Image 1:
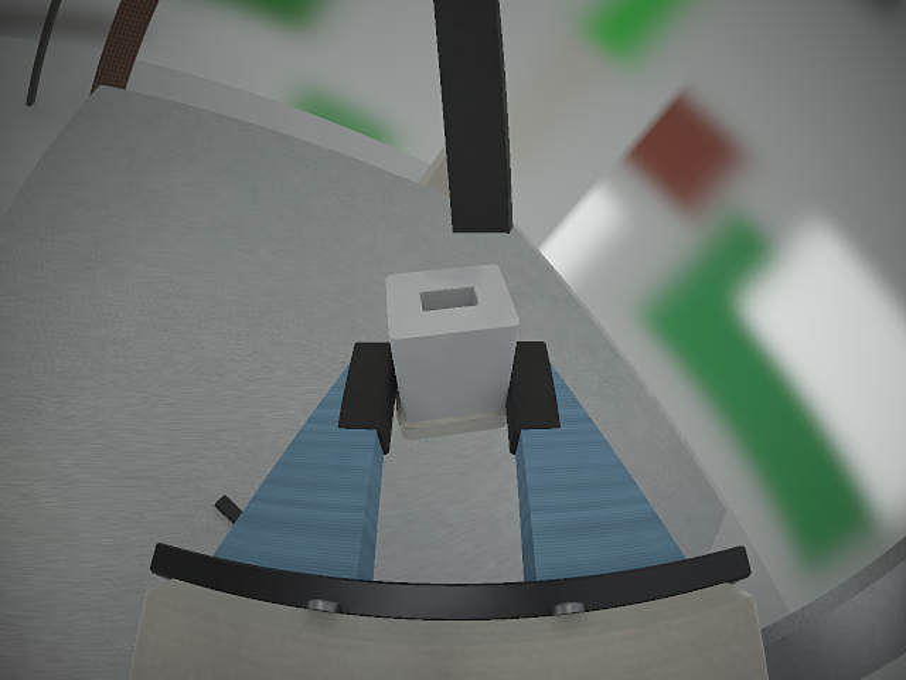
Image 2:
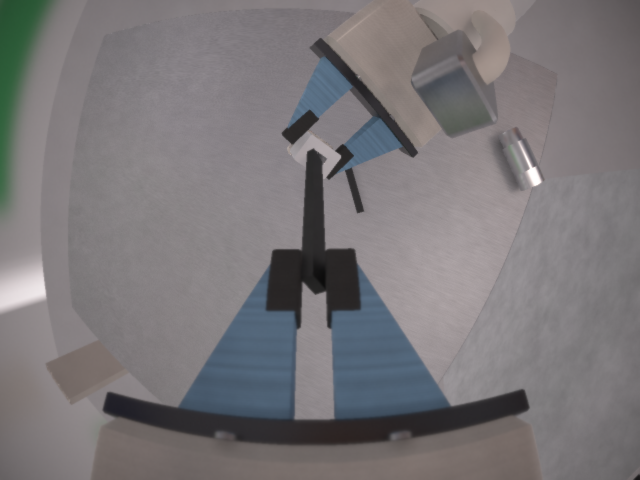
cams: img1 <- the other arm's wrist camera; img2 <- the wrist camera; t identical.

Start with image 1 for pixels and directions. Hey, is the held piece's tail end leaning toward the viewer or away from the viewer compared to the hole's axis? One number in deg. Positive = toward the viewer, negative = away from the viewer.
-18.2
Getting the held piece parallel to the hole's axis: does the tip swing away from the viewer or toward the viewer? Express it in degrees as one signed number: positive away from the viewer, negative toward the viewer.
+18.2
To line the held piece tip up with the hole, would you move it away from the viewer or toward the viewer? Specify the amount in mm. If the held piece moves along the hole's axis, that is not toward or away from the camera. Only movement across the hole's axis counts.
toward, 0.9 mm
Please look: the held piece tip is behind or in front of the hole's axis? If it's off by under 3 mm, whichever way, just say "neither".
neither
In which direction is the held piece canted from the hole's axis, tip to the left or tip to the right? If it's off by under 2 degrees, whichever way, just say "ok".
right
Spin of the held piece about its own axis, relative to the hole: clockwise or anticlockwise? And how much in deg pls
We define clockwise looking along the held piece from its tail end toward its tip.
clockwise, 23.2 degrees
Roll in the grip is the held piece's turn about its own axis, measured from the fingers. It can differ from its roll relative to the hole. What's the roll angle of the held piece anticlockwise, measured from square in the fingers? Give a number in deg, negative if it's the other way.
+27.5
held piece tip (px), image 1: [483, 229]
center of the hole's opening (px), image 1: [448, 298]
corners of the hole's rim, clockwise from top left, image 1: [419, 291], [473, 286], [478, 304], [422, 310]
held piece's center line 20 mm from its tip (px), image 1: [475, 109]
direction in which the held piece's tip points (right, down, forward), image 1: [0.07, 0.87, 0.48]
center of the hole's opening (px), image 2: [318, 157]
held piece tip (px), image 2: [314, 156]
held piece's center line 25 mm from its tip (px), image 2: [314, 180]
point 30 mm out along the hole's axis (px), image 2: [329, 169]
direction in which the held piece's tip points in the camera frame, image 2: [-0.01, -0.69, 0.72]
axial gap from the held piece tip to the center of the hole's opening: 14.4 mm
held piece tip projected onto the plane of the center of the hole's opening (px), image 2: [310, 151]
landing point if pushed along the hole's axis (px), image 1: [480, 295]
